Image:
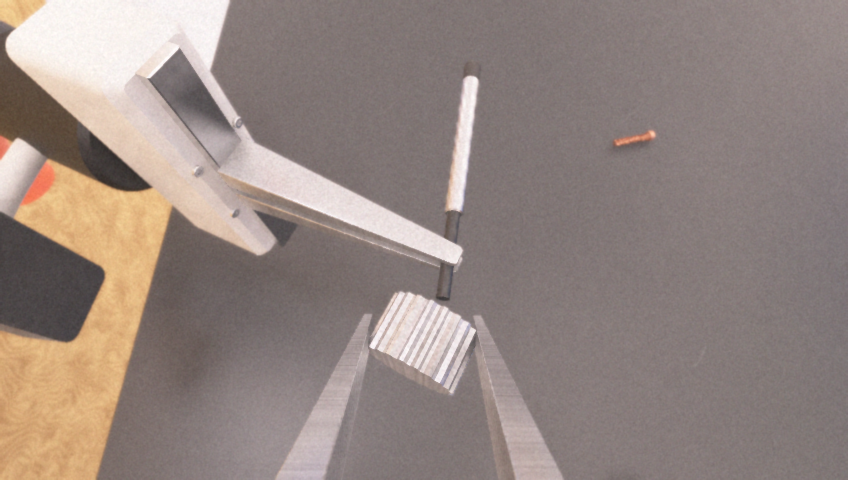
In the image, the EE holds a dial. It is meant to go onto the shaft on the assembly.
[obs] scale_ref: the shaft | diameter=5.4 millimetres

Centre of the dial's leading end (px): (435, 316)
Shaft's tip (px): (442, 298)
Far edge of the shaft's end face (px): (442, 300)
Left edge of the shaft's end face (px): (435, 297)
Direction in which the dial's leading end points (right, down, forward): [0.46, -0.81, 0.37]
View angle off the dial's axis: 76 degrees
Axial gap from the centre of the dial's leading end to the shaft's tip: 8.0 mm
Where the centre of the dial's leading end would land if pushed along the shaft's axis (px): (438, 296)
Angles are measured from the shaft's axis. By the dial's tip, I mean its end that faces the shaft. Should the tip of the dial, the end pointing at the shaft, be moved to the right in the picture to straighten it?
No
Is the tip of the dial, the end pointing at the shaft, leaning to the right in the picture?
Yes
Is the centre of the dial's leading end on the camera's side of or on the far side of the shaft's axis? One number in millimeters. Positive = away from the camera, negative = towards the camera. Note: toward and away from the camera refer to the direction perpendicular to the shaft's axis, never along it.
-2.5
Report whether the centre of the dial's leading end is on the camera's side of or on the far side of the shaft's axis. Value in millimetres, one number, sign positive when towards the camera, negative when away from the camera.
+2.5
